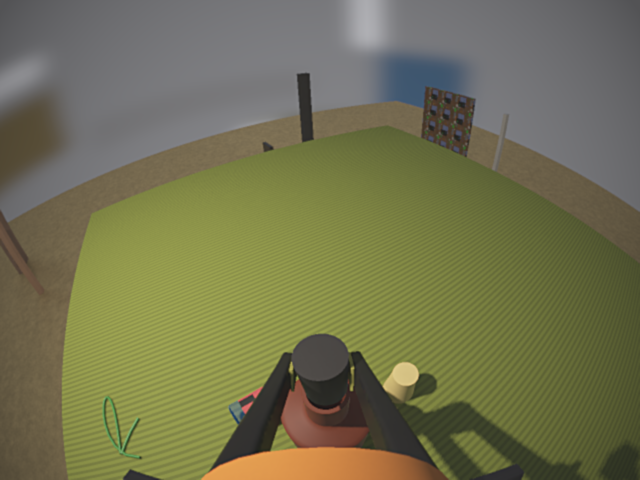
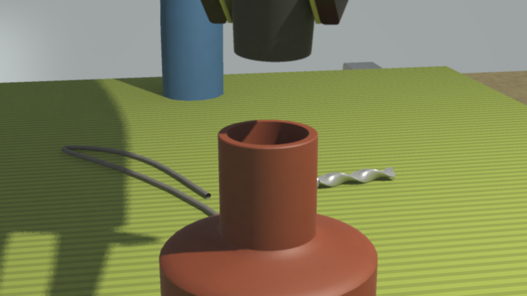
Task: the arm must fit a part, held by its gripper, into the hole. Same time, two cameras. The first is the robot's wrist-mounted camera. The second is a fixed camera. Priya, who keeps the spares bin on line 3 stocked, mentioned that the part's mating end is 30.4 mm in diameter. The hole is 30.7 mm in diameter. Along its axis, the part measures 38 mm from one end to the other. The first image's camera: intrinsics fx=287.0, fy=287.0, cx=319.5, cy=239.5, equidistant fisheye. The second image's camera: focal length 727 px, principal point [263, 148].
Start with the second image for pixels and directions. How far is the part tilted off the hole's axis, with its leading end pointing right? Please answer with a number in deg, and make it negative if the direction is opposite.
-1
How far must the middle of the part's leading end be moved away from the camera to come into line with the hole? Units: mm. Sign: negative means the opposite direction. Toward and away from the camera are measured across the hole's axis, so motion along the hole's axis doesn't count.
-7.3
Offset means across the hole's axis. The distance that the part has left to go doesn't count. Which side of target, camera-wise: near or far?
Far.
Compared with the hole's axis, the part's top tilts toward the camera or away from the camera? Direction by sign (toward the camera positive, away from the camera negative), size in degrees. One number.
5
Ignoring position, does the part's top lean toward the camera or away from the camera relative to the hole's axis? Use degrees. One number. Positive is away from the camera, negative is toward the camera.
-5
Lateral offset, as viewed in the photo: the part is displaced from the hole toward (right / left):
Right
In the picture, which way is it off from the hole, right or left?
right
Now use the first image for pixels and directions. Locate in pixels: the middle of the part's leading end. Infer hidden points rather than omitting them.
[326, 386]
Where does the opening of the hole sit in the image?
[325, 391]
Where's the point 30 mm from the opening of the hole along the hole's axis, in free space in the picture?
[324, 375]
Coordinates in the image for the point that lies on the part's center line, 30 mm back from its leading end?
[321, 363]
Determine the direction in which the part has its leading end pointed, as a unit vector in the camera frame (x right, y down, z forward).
[0.11, 0.83, 0.56]
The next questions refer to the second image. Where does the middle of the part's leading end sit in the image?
[272, 51]
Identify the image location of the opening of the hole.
[267, 132]
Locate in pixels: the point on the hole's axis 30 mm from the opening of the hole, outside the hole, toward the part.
[267, 52]
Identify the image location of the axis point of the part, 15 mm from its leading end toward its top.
[273, 10]
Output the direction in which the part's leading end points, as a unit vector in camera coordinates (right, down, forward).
[-0.02, 0.92, 0.39]
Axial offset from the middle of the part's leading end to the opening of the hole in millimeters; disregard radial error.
29.3 mm
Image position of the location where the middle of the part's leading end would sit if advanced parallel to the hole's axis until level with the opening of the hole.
[272, 127]
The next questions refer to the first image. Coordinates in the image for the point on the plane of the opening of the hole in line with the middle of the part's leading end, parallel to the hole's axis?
[327, 400]
